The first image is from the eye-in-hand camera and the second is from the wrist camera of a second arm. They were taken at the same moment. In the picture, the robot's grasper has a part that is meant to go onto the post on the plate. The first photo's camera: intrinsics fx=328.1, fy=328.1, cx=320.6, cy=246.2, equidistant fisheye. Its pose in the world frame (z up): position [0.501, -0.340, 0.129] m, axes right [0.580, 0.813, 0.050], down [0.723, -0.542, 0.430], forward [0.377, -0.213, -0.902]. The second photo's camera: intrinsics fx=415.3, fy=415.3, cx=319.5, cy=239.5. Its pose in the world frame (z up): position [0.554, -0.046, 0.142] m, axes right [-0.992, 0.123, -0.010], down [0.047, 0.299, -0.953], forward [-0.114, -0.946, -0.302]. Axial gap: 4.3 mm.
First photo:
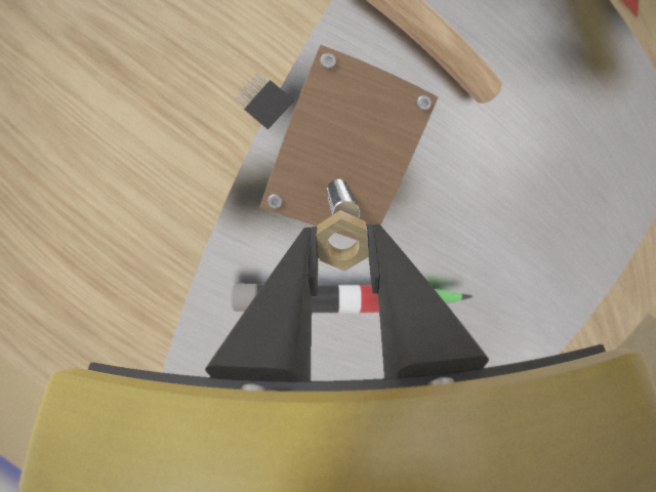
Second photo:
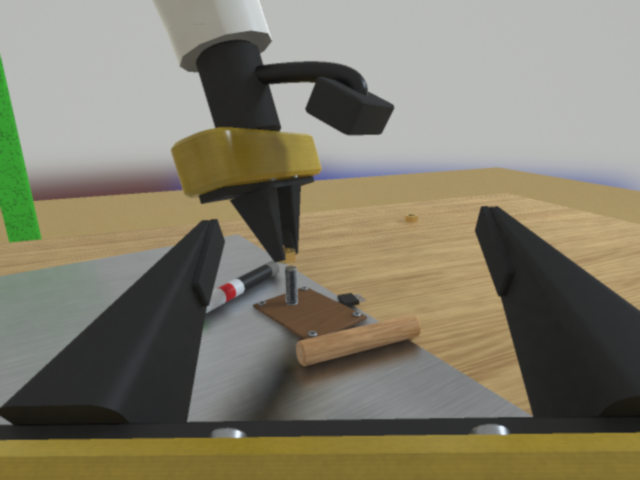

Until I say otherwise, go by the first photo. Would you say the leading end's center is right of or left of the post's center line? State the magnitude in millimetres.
left, 3 mm
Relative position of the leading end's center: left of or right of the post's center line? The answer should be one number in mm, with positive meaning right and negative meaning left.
-3
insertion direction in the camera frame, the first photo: [-0.05, -0.43, 0.90]
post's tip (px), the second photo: (290, 267)
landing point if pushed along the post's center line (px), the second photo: (285, 265)
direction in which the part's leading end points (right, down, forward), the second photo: [-0.03, 0.97, 0.22]
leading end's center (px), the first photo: (342, 235)
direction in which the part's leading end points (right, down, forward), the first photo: [0.04, -0.43, 0.90]
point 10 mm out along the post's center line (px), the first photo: (350, 224)
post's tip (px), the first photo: (346, 213)
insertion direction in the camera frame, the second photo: [0.01, 0.95, 0.30]
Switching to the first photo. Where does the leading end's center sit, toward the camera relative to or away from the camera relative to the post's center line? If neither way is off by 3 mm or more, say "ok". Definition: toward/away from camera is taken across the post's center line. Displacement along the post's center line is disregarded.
away
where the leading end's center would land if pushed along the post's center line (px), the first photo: (341, 230)
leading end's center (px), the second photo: (285, 260)
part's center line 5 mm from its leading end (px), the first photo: (342, 241)
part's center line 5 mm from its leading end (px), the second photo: (285, 254)
